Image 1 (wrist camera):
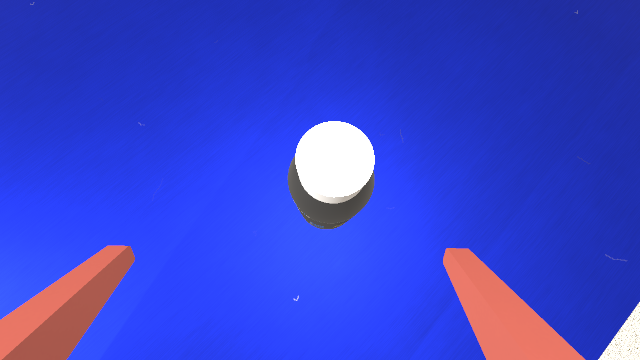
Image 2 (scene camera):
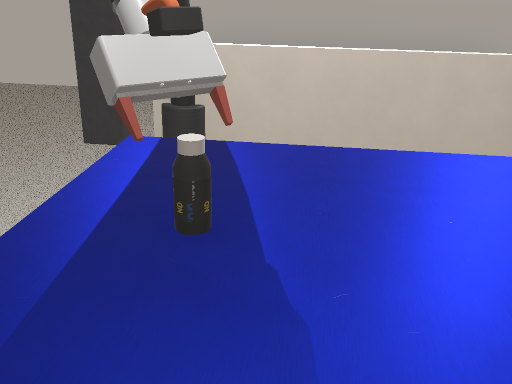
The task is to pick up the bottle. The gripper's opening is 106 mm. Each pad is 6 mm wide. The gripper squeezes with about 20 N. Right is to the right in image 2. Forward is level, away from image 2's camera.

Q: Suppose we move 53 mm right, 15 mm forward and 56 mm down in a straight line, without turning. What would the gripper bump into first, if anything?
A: The bottle
